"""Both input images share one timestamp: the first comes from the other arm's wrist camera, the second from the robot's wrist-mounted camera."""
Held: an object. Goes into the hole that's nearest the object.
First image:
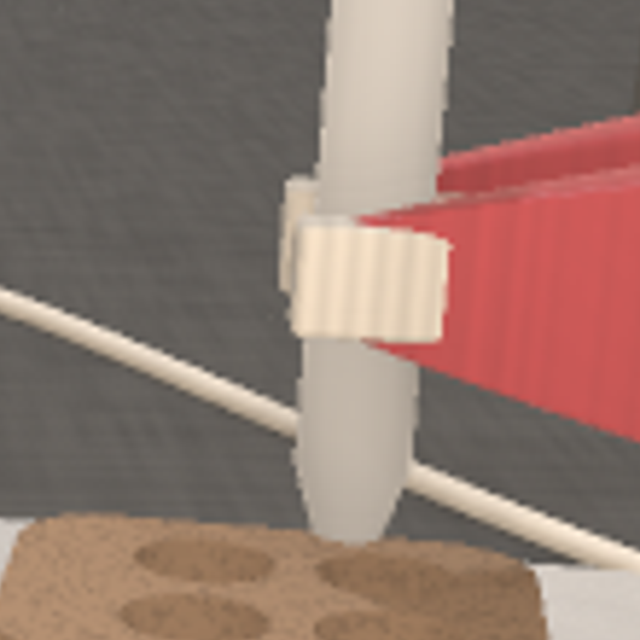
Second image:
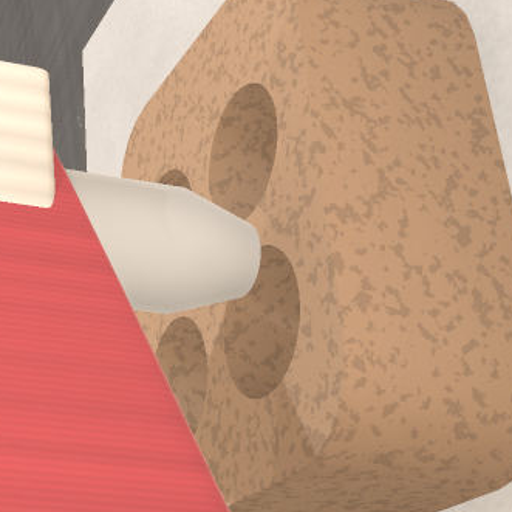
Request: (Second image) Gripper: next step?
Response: Move the object 4.9 mm down in the image and 0.9 mm farther from the camera. Then push it straight in.
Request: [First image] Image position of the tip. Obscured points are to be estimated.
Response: (346, 532)
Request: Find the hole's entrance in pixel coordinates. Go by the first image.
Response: (387, 576)
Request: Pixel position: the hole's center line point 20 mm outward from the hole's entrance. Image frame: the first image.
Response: (407, 361)
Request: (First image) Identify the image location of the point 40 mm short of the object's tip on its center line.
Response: (384, 96)
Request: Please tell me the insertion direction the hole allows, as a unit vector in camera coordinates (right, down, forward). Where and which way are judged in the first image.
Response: [-0.06, 0.96, 0.26]
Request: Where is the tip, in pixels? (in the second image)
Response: (242, 260)
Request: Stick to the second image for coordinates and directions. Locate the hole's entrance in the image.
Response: (259, 321)
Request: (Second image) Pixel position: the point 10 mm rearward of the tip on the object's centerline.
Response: (131, 244)
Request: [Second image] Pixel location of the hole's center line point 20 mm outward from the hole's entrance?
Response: (36, 293)
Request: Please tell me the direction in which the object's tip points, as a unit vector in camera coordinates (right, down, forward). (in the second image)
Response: [0.96, 0.14, 0.25]
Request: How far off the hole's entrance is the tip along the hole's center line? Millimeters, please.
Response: 2.8 mm
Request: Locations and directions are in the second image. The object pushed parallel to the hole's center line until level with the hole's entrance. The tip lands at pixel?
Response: (272, 264)
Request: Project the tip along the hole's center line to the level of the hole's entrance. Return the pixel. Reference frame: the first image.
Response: (343, 562)
